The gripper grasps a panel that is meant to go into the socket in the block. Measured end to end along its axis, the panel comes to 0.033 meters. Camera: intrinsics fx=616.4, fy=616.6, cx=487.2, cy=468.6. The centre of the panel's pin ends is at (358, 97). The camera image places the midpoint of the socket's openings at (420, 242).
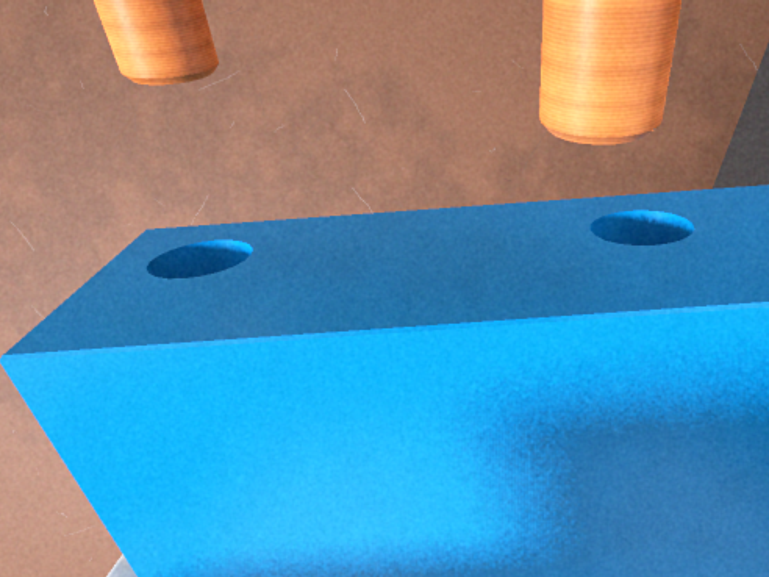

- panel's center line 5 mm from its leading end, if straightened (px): (344, 16)

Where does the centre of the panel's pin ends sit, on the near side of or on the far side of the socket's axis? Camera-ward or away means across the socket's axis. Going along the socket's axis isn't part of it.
far side

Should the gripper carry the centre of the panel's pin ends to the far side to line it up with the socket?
no

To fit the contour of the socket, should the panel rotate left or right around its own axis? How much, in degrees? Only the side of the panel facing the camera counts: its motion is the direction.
28.5 degrees right

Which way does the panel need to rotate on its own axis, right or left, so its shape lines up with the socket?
right
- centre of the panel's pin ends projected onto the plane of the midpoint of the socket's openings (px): (382, 243)
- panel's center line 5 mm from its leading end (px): (346, 16)

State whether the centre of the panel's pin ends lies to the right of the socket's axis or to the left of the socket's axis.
left

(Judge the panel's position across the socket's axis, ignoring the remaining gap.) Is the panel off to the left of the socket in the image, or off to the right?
It's off to the left.

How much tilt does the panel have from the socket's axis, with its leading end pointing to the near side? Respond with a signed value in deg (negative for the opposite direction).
-5.3

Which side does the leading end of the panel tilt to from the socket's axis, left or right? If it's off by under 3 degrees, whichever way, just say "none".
none
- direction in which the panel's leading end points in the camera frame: [0.02, 0.71, 0.71]
